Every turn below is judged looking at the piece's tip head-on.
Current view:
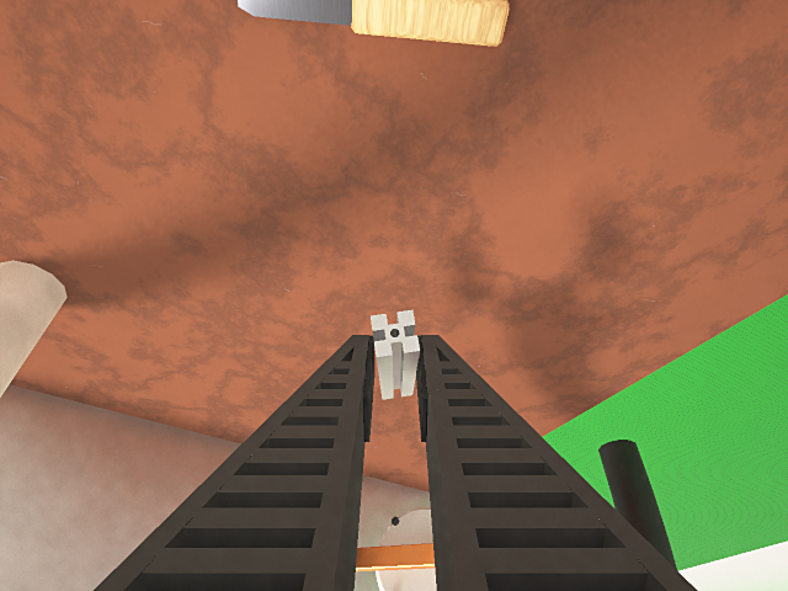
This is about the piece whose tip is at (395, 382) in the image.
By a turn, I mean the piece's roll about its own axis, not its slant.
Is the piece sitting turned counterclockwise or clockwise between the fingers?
Clockwise
